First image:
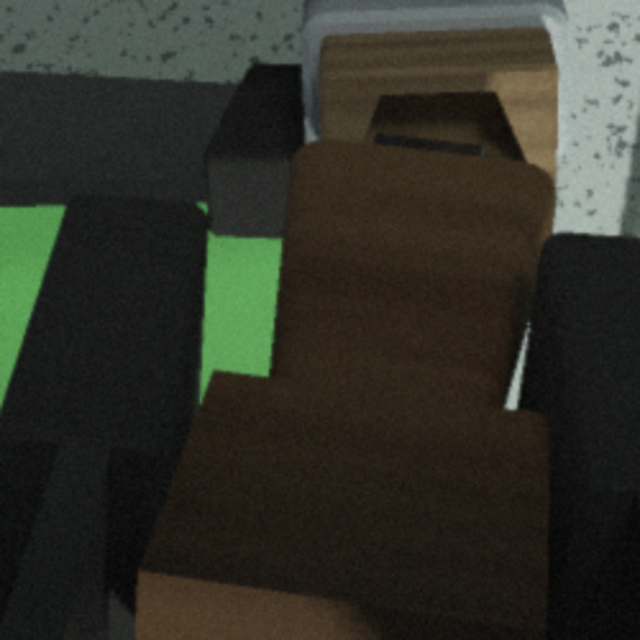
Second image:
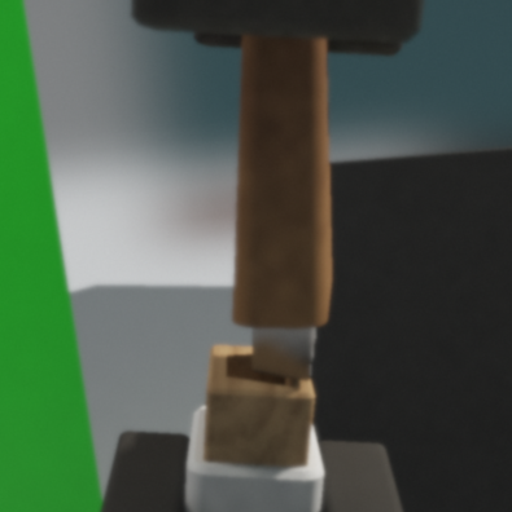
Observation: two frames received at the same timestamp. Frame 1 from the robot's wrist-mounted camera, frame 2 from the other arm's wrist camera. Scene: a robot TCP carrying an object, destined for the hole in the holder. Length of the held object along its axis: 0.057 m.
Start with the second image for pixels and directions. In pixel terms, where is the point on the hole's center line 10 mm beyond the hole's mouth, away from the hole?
(265, 266)
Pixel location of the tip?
(284, 359)
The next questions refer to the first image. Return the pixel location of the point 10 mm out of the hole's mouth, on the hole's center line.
(443, 198)
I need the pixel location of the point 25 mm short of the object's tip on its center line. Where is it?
(396, 332)
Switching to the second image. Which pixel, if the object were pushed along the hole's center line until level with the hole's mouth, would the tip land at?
(283, 370)
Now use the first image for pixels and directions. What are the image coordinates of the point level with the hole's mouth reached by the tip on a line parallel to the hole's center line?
(425, 166)
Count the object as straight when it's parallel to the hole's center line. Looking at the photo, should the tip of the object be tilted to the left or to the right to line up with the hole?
To the left.
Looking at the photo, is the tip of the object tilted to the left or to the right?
To the right.
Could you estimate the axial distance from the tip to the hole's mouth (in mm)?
1.2
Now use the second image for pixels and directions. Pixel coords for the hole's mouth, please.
(258, 366)
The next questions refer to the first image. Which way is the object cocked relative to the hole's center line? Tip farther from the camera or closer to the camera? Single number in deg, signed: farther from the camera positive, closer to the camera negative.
5
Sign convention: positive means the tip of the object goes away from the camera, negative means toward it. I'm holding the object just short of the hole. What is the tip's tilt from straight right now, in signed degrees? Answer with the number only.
5
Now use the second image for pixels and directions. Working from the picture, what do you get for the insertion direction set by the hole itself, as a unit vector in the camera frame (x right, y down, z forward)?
[-0.04, 0.93, 0.37]
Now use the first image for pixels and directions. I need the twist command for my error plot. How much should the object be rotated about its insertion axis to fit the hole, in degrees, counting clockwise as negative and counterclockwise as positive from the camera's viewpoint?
7°
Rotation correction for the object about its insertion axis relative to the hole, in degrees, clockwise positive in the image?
-7
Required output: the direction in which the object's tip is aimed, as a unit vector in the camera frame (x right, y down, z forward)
[0.17, -0.41, 0.89]
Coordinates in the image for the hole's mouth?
(438, 135)
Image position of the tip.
(425, 173)
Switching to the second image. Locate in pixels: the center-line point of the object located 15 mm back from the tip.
(285, 205)
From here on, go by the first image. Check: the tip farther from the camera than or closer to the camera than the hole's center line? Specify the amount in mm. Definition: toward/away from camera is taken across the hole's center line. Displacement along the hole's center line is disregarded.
2.4 mm farther
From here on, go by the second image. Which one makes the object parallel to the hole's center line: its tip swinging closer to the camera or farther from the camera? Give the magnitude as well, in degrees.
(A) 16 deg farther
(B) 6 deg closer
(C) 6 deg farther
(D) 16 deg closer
B
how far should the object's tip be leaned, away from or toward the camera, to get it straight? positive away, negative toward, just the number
-6°
